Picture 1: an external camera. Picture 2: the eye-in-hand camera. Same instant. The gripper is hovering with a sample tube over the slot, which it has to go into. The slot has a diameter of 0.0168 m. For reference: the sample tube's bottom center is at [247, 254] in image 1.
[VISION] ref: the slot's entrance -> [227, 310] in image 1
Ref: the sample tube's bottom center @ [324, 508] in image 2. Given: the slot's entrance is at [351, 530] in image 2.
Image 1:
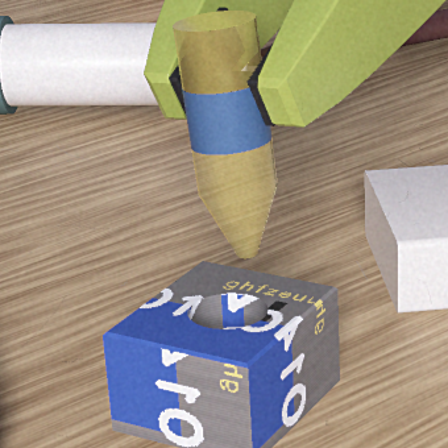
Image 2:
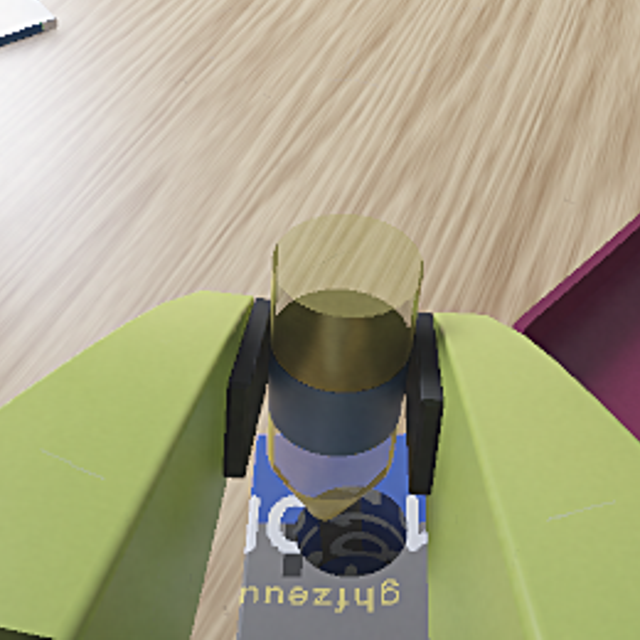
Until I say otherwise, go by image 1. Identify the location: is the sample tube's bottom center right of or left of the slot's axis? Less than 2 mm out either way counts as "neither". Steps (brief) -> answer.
Bottom at [247, 254], slot at [227, 310]
Gap along the axis ≈ 11.8 mm
Pushed straight in, it lands at [250, 306]
Its miss has a component of 22.5 px right
Scale that way ≈ 4.79 px/mm
Offset = 22.5 / 4.79 = 4.7 mm
Final answer: Right

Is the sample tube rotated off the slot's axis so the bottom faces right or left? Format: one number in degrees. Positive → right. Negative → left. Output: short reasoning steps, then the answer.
Bottom at [247, 254]
30 mm back along its center line: [227, 113]
If it were straight, that would be at [240, 114]
The difference has a component of 12.5 px left
At about 5.09 px/mm, that's 12.5 / 5.09 = 2.5 mm
Its top leans asin(2.5 / 30) = 5° that way, so its bottom points right
Final answer: +5

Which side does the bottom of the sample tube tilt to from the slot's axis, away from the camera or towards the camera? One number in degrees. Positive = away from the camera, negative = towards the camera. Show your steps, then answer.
If it were straight, the sample tube would be seen about 66° from end-on
It's seen about 69° from end-on
Its top leans 69 - 66 = 3° away from the camera, so its bottom points towards the camera
Final answer: -3

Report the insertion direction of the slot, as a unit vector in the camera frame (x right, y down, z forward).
[0.02, 0.87, 0.49]

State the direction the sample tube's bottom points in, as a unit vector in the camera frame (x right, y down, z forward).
[0.11, 0.89, 0.44]

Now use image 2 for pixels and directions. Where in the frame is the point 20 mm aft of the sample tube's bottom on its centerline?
[332, 423]

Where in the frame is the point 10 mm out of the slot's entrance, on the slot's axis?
[349, 494]

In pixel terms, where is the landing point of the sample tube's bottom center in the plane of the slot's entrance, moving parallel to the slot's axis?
[328, 550]

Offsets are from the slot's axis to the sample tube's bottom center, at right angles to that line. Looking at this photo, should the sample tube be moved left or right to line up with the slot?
It should be moved right.

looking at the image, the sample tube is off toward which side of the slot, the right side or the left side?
the left side
